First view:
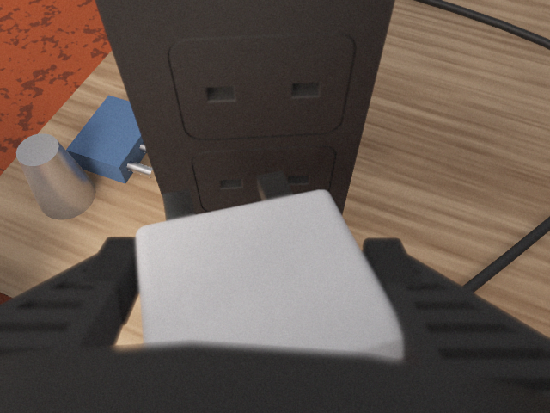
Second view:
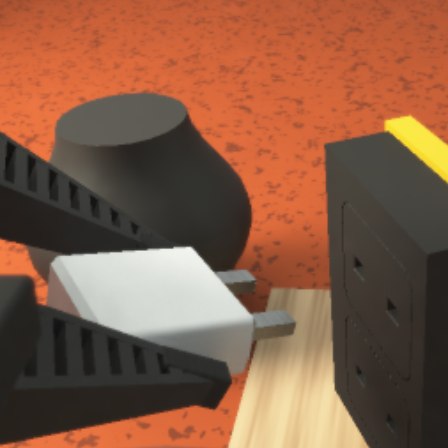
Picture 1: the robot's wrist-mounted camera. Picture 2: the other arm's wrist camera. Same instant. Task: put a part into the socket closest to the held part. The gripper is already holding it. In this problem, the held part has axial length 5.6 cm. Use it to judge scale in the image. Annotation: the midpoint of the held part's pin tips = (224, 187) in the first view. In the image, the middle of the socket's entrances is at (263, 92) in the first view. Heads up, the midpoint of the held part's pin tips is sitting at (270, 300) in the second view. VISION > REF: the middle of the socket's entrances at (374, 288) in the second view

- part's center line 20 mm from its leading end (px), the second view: (204, 308)

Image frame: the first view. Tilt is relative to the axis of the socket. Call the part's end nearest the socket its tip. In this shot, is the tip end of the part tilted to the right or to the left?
It's tilted to the left.

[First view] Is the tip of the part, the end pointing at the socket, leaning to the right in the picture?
No
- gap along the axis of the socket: 26 mm

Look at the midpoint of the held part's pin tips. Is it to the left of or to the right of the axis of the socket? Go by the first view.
left

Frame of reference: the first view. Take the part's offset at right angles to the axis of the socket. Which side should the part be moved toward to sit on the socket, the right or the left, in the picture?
right
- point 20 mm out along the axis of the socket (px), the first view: (268, 153)
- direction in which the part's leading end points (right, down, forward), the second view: [0.83, -0.05, 0.55]
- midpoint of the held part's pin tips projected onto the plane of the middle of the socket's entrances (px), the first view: (222, 104)
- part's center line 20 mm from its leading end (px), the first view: (241, 246)
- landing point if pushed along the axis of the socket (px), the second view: (358, 277)

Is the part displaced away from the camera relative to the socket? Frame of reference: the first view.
Yes

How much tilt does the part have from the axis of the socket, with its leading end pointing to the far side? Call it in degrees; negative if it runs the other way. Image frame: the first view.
17

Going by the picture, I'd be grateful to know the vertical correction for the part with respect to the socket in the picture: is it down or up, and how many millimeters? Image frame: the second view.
Down, 4 mm

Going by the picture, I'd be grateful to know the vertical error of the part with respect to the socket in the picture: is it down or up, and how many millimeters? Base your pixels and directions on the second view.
Up, 4 mm
